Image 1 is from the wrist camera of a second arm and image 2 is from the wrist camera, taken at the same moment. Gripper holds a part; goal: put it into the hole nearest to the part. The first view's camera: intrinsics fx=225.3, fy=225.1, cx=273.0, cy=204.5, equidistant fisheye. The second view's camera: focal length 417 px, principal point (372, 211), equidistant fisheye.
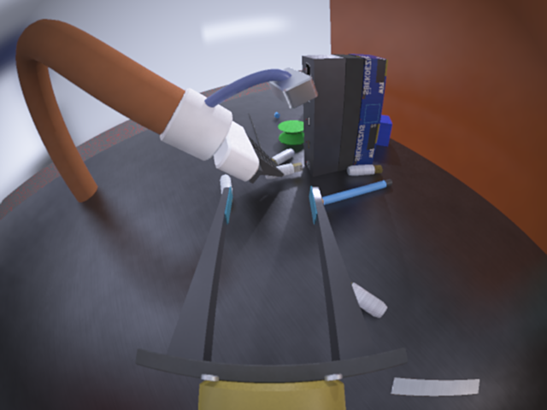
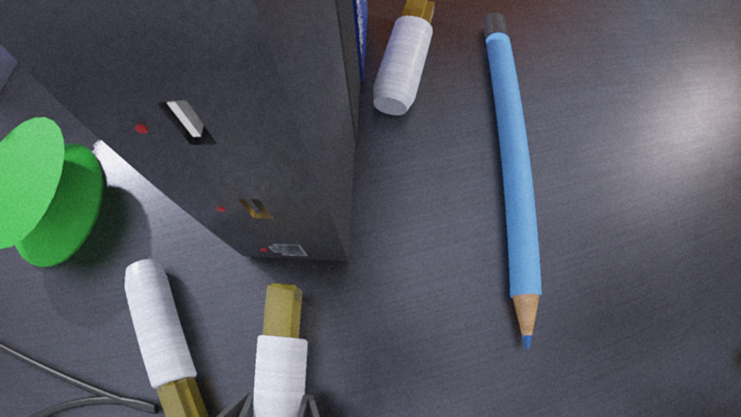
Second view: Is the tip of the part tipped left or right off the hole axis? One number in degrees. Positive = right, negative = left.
1
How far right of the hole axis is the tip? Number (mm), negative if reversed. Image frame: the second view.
-0.1
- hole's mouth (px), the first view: (308, 165)
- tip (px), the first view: (301, 166)
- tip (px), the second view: (287, 287)
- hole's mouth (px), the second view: (290, 250)
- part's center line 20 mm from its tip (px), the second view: (282, 355)
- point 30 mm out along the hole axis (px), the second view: (283, 351)
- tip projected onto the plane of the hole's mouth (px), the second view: (290, 250)
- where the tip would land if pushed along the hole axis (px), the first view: (308, 165)
